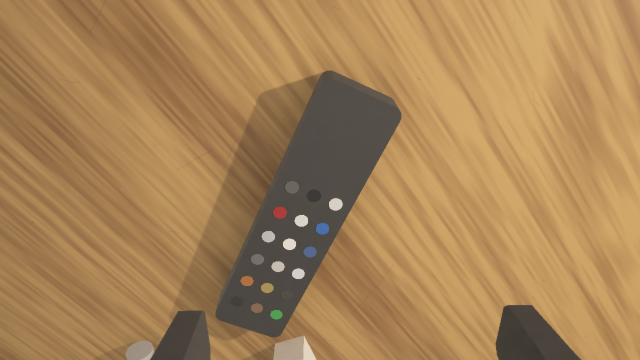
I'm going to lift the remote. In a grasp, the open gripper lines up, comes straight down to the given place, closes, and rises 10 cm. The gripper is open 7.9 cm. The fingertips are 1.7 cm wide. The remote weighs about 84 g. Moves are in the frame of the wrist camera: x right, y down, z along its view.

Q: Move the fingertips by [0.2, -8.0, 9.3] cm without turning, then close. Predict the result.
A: It's held firmly, and lifts cleanly.

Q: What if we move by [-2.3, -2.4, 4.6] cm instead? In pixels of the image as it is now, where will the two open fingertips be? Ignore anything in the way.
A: [177, 225] and [390, 221]

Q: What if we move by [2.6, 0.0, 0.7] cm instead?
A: [304, 323] and [580, 318]

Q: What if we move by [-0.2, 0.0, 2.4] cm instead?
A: [219, 306] and [463, 301]

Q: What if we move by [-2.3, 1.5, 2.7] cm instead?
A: [158, 349] and [397, 344]

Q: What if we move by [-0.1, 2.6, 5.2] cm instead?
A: [237, 353] and [443, 349]

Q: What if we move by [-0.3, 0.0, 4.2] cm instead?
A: [229, 292] and [447, 288]

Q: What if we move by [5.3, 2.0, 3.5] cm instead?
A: [385, 354] and [612, 350]
